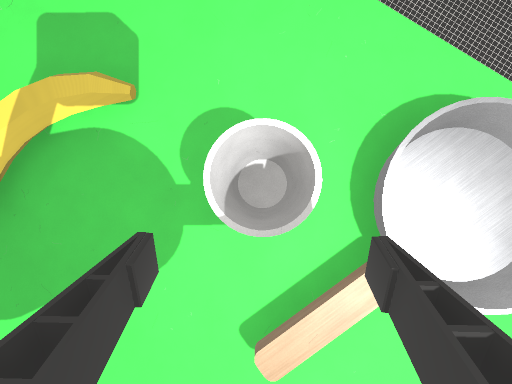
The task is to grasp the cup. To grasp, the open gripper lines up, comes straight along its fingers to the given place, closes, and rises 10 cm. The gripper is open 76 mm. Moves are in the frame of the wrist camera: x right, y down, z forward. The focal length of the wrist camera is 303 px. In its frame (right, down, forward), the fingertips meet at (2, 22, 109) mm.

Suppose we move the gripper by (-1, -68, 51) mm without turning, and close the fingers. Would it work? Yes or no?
No

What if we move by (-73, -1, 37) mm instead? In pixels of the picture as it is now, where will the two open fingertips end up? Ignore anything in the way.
(30, 234) and (186, 236)
